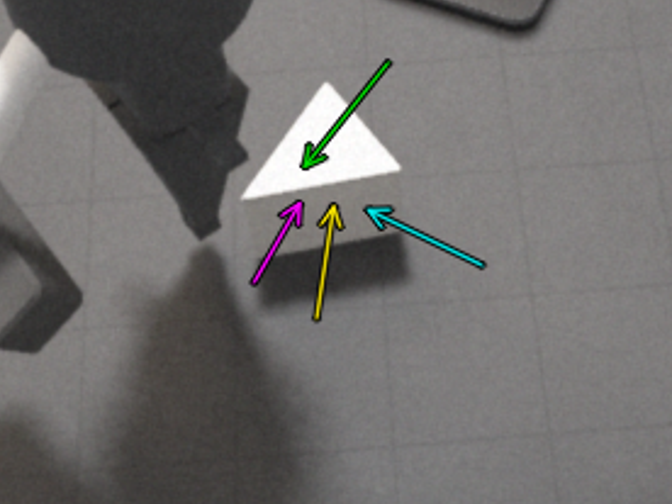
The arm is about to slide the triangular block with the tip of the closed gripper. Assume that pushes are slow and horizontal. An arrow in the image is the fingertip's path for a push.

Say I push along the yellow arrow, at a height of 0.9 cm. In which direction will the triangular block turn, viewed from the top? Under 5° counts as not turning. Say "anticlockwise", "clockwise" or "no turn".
no turn
